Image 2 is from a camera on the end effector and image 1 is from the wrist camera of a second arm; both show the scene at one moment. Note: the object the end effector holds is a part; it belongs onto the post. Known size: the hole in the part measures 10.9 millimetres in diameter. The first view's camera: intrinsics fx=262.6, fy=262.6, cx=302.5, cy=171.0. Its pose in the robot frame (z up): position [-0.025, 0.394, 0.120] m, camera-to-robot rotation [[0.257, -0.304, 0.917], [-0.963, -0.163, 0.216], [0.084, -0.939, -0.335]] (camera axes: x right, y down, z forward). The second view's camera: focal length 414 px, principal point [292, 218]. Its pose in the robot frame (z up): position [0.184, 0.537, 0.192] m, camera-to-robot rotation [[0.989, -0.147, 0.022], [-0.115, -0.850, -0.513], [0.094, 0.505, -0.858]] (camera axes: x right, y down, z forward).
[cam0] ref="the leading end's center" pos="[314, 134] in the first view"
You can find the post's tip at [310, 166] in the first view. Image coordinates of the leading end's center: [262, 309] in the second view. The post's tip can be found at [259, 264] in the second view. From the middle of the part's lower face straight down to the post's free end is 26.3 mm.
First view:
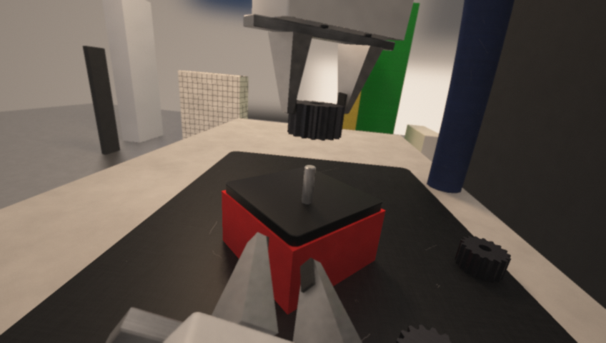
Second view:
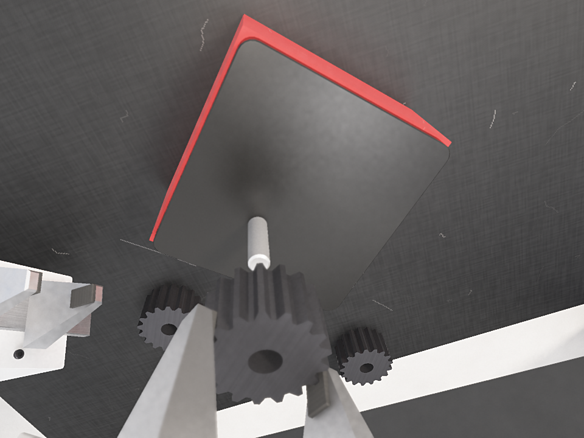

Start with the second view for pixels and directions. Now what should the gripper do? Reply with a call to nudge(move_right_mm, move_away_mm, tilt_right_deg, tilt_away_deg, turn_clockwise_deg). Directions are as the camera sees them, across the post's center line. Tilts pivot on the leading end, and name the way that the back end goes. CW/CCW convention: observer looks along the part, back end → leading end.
nudge(-0.6, -0.3, 0, 0, 0)
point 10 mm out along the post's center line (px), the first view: [311, 154]
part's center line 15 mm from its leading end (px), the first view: [316, 114]
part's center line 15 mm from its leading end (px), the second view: [264, 341]
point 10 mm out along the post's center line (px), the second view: [259, 280]
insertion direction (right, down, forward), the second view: [-0.09, -0.51, 0.86]
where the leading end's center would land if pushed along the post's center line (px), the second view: [260, 265]
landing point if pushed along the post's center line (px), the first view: [310, 166]
